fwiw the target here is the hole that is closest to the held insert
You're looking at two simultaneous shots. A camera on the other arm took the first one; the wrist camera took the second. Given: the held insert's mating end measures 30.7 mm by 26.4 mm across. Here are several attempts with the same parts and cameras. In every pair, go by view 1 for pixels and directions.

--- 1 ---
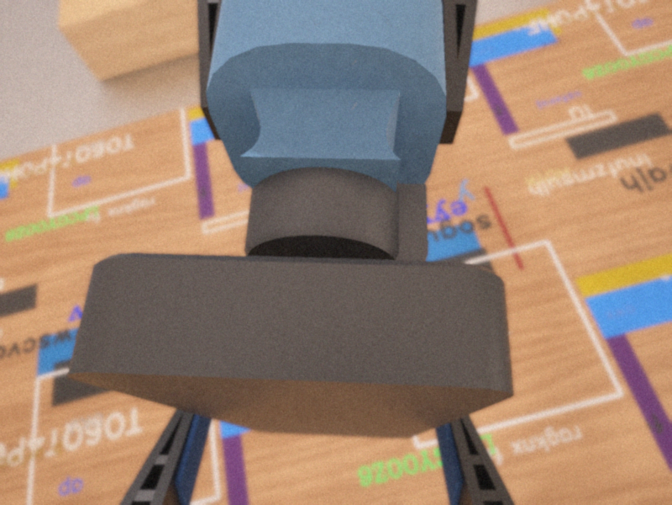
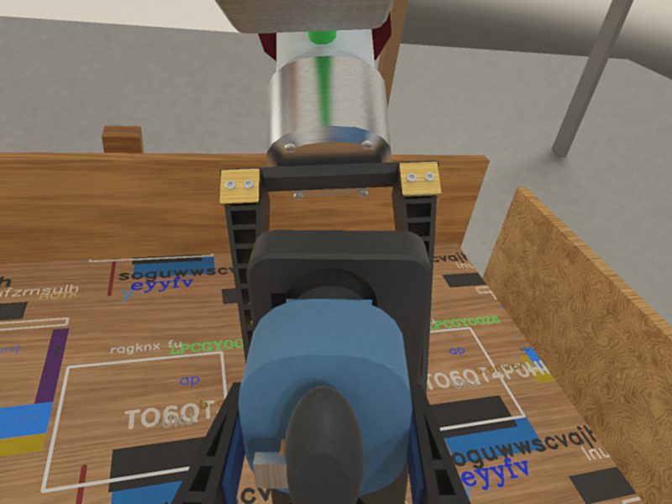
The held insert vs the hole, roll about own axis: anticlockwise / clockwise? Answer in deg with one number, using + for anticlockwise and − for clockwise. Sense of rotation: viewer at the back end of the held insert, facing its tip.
0.0
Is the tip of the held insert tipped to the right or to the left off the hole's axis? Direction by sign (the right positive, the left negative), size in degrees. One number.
0.0
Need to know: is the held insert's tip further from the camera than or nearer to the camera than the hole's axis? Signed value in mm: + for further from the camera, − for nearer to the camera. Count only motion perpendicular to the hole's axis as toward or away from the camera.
0
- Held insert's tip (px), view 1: (322, 265)
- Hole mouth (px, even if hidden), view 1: (320, 298)
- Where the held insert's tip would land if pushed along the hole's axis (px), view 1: (320, 298)

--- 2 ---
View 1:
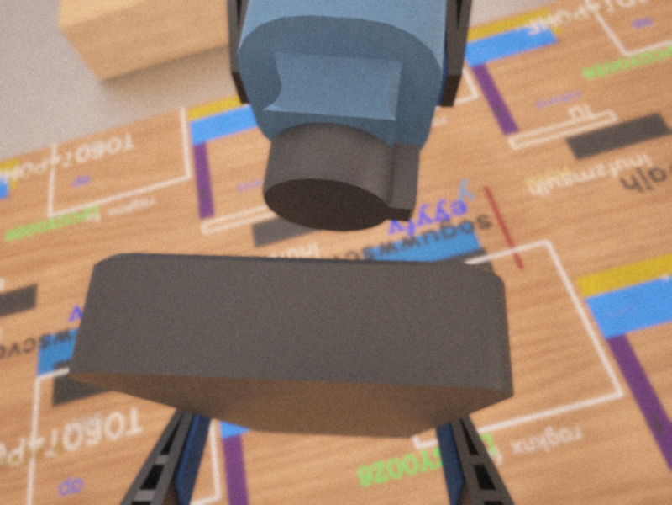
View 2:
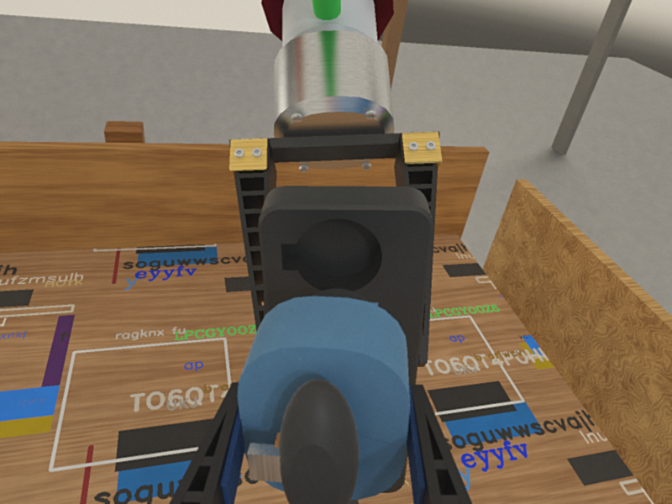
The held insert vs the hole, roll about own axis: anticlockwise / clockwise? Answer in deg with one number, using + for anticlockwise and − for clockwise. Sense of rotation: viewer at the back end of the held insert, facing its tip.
0.0
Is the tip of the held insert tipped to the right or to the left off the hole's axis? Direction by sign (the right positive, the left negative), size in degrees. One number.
-4.0
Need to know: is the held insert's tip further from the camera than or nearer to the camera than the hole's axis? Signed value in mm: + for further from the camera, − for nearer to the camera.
10
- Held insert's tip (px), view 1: (326, 208)
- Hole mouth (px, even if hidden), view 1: (320, 298)
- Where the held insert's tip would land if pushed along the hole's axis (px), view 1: (320, 314)

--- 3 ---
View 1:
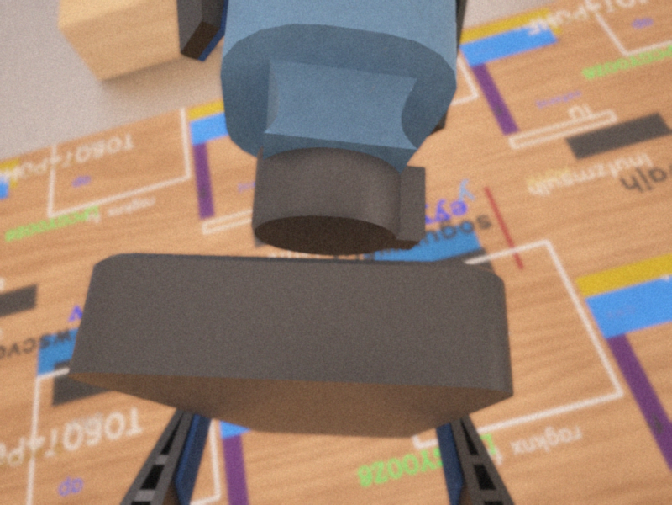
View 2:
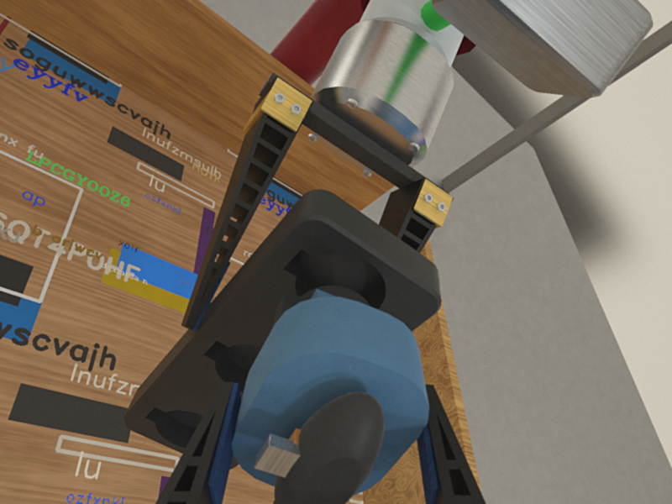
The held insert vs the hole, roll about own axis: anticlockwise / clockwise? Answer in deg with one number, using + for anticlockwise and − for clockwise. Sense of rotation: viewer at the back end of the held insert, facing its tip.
11.2
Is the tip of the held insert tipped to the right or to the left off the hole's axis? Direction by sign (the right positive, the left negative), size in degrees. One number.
0.5
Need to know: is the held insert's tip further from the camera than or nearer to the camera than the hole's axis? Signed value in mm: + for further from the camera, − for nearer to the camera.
2
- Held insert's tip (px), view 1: (325, 238)
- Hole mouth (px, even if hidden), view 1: (320, 298)
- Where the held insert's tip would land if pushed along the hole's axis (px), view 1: (321, 302)

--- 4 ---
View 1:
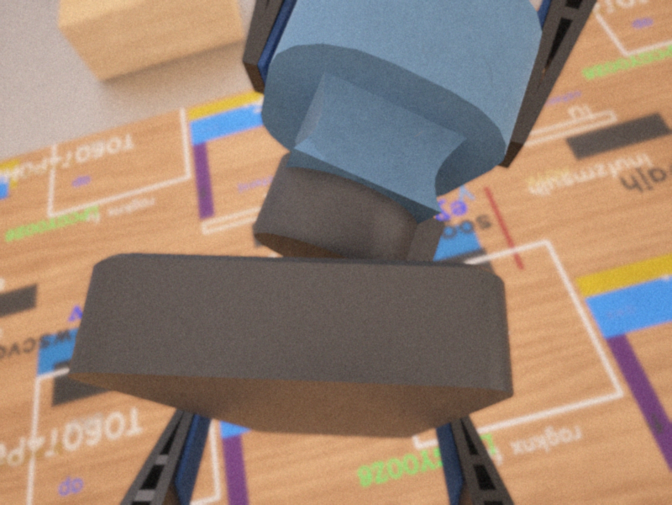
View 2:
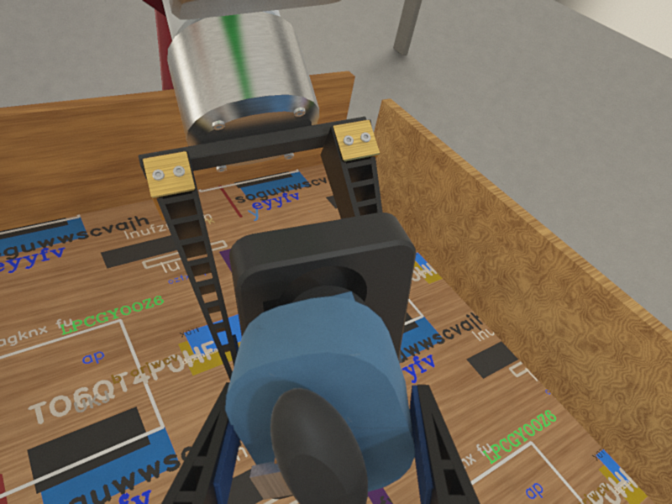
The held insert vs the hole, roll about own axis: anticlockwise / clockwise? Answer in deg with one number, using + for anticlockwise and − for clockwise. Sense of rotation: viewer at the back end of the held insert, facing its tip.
17.4
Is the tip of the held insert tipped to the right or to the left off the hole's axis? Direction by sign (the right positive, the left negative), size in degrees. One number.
-17.0
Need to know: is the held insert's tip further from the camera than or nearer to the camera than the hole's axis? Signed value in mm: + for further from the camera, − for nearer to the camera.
1
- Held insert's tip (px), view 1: (322, 262)
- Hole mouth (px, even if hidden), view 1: (320, 298)
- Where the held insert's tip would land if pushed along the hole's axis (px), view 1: (320, 300)
